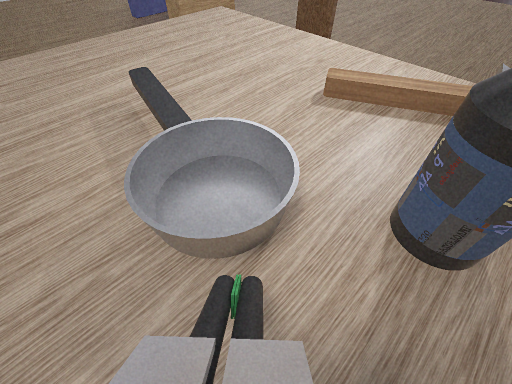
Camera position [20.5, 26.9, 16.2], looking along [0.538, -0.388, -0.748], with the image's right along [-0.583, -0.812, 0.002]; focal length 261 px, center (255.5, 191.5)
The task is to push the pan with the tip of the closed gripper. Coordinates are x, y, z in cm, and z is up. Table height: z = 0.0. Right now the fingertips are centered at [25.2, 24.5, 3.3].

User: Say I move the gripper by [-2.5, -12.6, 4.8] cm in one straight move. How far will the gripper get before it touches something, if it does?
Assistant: About 11.6 cm
